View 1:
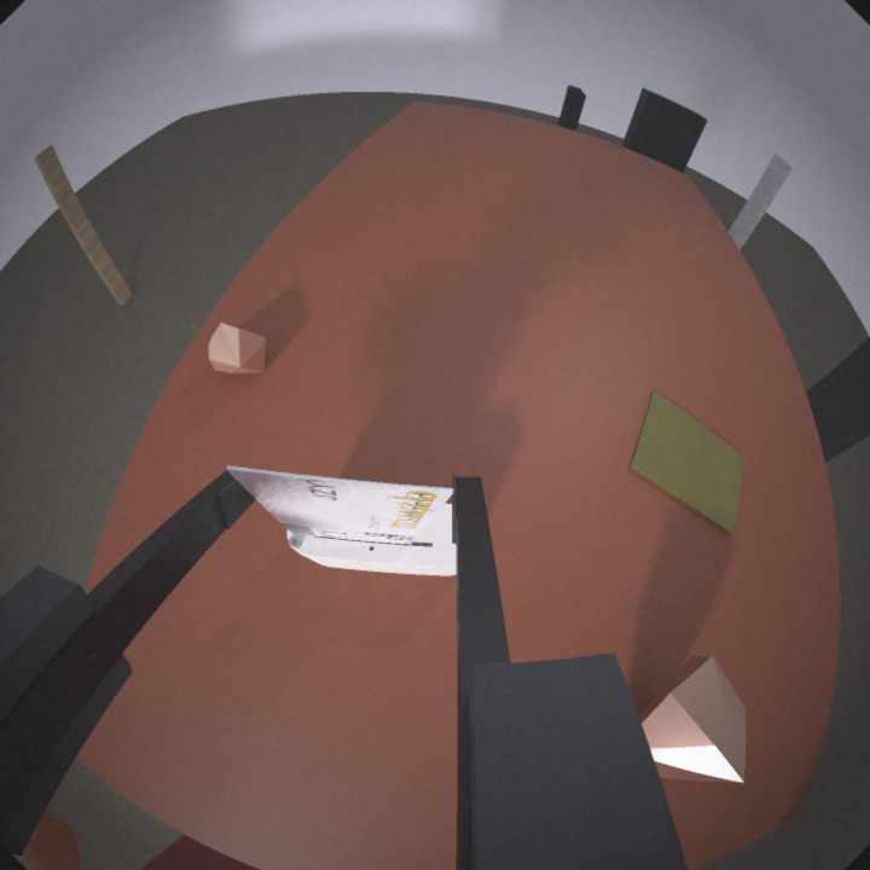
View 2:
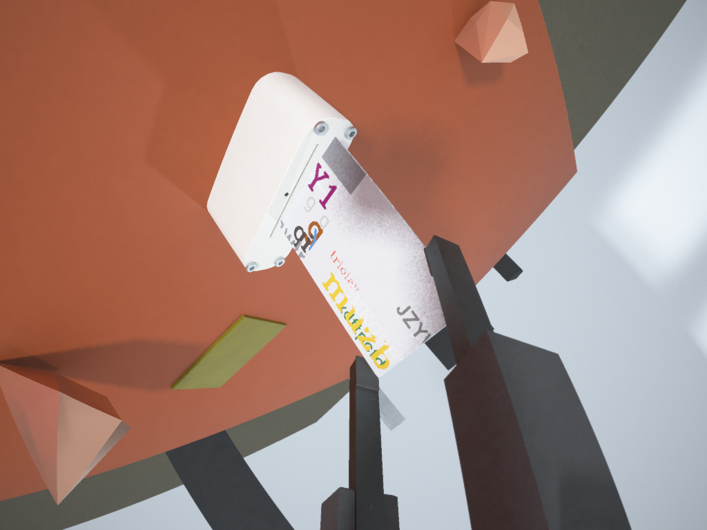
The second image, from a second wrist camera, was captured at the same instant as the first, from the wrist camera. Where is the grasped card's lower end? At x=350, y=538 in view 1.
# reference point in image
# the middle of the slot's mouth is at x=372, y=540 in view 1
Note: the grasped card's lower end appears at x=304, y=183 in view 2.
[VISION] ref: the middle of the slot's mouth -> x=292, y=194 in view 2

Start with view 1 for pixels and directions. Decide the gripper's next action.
Swing the grasped card's rear end 6° to the left, pivoting on its tip. Shift the grasped card 0.009 m to the right. Then push it straight in.
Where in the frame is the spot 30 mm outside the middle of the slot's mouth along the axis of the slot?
x=364, y=527
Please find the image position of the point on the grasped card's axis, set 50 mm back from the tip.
x=344, y=514
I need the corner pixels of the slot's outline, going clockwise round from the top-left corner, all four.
x=315, y=532, x=431, y=542, x=431, y=546, x=314, y=537
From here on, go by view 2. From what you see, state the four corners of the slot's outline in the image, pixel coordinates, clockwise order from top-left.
x=316, y=144, x=319, y=145, x=272, y=237, x=269, y=237
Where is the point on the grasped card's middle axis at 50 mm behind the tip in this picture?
x=367, y=271
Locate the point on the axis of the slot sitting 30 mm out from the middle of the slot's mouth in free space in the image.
x=329, y=237
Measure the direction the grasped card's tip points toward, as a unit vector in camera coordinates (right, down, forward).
[-0.54, -0.78, 0.33]
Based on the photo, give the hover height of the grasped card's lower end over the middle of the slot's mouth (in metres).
0.004 m
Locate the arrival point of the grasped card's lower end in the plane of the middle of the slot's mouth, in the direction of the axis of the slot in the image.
x=299, y=177
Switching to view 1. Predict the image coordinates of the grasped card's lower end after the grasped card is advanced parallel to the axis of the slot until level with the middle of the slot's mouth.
x=352, y=540
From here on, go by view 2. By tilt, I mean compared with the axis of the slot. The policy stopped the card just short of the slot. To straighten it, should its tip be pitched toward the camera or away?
Its tip should be pitched away from the camera.
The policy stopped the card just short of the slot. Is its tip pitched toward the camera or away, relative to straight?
Its tip is pitched toward the camera.
